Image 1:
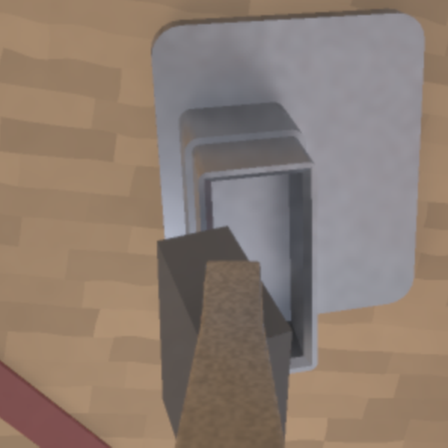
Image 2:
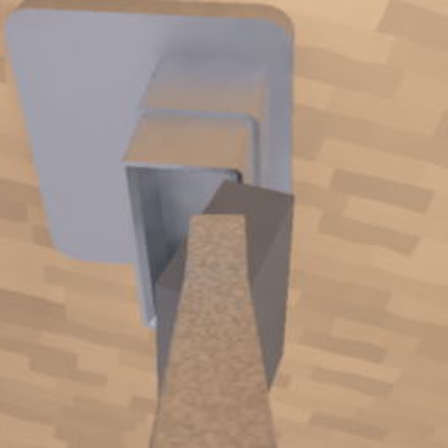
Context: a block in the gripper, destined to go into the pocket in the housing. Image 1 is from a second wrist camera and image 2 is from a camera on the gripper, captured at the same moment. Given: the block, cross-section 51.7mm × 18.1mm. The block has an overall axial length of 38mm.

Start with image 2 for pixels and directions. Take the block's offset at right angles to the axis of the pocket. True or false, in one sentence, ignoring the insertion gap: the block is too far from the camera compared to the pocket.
False, it is not too far from the camera.
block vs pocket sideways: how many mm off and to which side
18.2 mm, right
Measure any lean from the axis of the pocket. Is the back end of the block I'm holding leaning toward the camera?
Yes.
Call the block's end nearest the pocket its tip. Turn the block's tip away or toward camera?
toward
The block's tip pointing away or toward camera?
away
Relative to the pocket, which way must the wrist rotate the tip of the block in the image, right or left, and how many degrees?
Left, 13 degrees
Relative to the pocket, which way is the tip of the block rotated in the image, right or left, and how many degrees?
Right, 13 degrees
